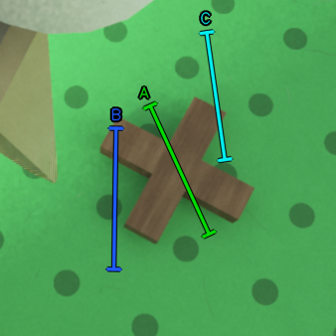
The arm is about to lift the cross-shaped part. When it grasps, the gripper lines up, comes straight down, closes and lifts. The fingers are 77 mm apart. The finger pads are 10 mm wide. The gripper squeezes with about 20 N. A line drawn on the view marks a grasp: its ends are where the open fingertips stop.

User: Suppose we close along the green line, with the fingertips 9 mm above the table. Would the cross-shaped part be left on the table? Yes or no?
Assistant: No
